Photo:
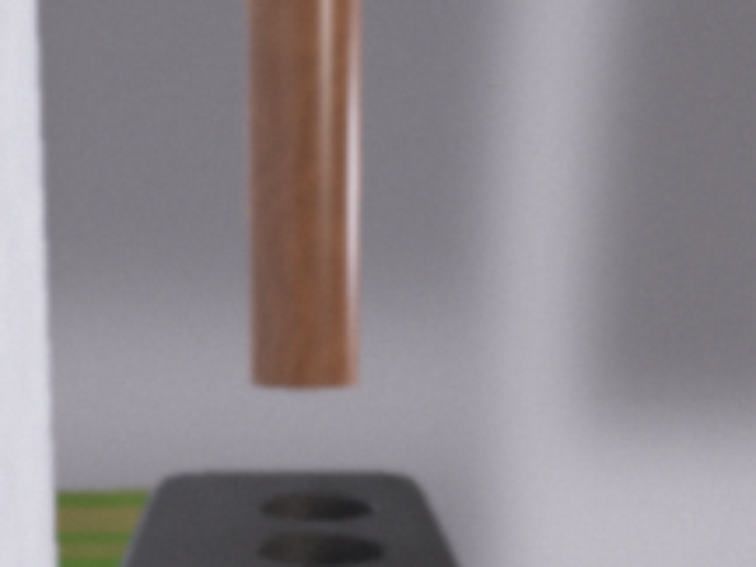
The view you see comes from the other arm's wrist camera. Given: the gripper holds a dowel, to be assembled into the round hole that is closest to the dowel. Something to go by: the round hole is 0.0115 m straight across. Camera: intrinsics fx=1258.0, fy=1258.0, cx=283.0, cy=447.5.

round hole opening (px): x=316, y=505
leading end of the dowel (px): x=303, y=383
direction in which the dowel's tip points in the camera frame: [0.00, 0.99, 0.17]
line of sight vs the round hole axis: 76°
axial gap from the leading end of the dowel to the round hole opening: 11.8 mm
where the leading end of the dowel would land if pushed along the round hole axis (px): x=303, y=495
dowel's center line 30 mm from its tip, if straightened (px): x=304, y=75
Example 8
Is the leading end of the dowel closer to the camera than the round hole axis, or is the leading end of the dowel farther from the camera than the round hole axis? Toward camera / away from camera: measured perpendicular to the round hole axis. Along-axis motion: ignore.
farther
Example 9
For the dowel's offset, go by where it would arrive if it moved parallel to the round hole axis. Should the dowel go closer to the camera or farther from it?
Closer
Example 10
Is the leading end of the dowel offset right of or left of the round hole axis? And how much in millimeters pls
left, 1.3 mm
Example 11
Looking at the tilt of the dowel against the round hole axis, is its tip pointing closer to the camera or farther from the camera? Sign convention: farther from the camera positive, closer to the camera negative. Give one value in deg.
-2
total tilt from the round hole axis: 2°
